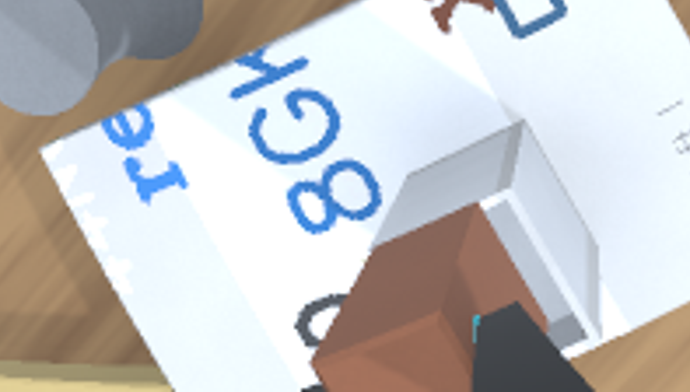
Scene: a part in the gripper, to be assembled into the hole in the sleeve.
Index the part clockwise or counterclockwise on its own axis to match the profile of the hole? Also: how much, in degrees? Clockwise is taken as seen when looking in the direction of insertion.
0°
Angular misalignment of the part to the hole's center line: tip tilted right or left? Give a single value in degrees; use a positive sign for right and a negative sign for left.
1
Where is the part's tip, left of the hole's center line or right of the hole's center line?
left
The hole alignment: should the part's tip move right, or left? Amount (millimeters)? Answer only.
3.2 mm right
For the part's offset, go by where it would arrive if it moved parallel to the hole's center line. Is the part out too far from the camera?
No
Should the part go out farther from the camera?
Yes
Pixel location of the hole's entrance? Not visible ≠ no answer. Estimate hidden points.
(484, 299)
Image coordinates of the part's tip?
(461, 283)
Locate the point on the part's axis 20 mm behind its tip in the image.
(441, 347)
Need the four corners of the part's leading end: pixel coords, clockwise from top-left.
(383, 247), (475, 206), (540, 316), (448, 356)
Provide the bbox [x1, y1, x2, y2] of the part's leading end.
[383, 206, 540, 356]
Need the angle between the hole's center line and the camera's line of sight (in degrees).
22
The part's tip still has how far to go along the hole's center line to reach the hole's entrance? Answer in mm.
7.0 mm
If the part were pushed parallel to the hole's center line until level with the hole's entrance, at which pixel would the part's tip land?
(466, 264)
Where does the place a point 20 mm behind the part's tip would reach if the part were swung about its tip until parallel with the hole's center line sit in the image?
(443, 345)
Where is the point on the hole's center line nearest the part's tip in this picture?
(479, 319)
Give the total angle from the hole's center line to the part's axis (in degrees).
1
